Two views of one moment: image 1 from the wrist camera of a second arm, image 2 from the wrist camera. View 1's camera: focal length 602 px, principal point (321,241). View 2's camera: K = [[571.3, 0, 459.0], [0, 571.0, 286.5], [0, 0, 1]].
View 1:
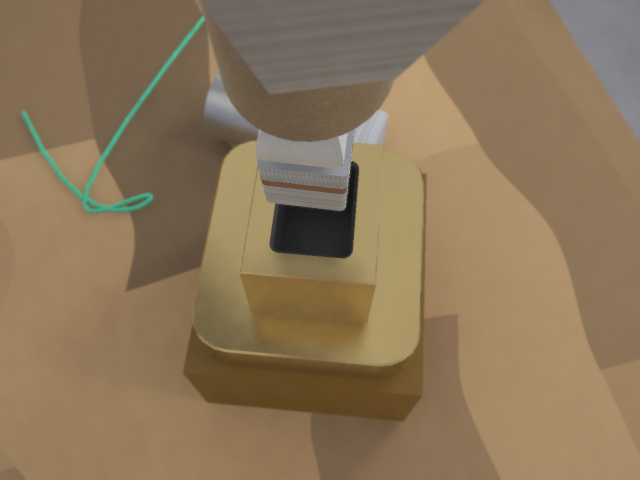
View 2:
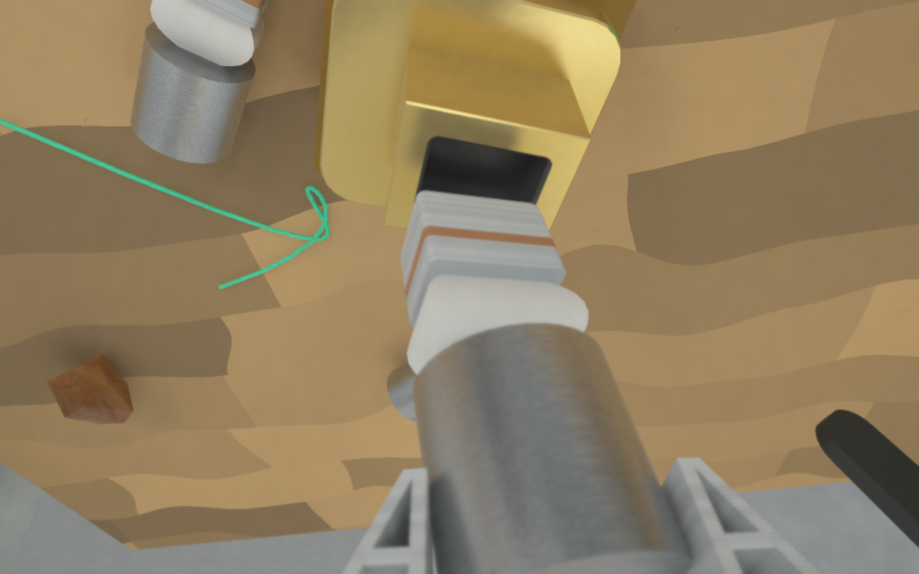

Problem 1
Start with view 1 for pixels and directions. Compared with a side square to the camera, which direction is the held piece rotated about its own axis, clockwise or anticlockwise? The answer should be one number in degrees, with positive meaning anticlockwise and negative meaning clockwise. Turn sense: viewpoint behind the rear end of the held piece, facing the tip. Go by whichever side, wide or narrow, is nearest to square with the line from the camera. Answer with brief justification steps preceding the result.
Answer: Across its tip, its midline runs from (276,153) to (349,161)
Square to the camera, that would run from (275,158) to (349,155)
So it's rolled about 10° clockwise
Final answer: -10
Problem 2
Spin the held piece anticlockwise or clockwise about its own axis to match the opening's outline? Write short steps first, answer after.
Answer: Across its tip, its midline runs from (276,153) to (349,161)
Matched to the opening, that would run from (275,154) to (349,160)
So it's rolled about 2° clockwise
Final answer: Anticlockwise
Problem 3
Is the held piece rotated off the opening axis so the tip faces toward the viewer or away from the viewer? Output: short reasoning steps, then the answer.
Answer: If it were straight, the held piece would be seen about 34° from end-on
It's seen about 26° from end-on
Its rear end leans 34 - 26 = 8° toward the viewer, so its tip points away from the viewer
Final answer: Away
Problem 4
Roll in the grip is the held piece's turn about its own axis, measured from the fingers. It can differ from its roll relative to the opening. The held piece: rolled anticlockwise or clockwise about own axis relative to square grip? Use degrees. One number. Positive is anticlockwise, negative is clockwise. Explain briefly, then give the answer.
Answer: Across its tip, its midline runs from (276,153) to (349,161)
Square in the fingers, that would run from (275,162) to (349,151)
So it's rolled about 16° clockwise
Final answer: -16
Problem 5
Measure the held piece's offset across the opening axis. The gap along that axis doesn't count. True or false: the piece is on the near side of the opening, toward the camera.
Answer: False
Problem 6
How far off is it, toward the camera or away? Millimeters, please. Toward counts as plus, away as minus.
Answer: -4.2 mm
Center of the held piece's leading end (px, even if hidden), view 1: (312,157)
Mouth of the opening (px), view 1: (315,204)
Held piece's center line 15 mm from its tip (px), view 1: (311,128)
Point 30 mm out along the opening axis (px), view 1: (315,140)
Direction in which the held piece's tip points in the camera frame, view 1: [0.00, 0.31, 0.95]
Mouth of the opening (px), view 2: (481,185)
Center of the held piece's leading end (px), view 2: (467,229)
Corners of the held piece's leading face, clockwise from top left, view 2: (419,190), (535,203), (508,263), (401,255)
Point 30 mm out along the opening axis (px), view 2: (490,268)
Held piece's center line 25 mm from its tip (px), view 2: (490,312)
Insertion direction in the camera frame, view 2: [-0.04, -0.71, 0.70]
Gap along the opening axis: 17.0 mm
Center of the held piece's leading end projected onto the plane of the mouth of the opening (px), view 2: (464,185)
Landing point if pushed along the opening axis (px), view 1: (313,191)
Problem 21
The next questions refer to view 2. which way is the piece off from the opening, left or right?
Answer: left
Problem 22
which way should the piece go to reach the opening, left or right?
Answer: right
